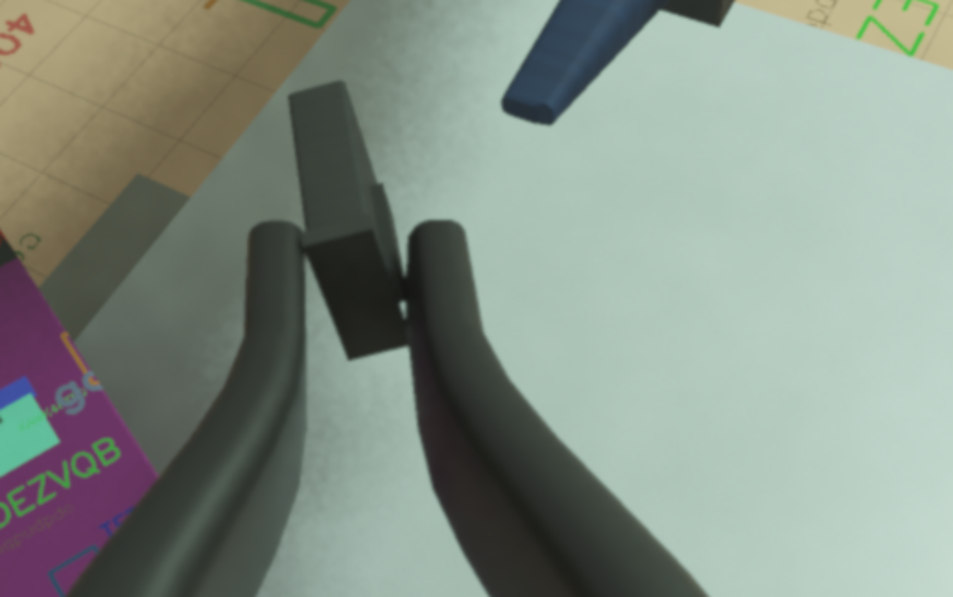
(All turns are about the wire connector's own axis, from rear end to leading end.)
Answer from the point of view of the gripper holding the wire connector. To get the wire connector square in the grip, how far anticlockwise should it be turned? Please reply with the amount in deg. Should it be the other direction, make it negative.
-15
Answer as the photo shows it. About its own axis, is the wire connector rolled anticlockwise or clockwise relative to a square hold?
anticlockwise
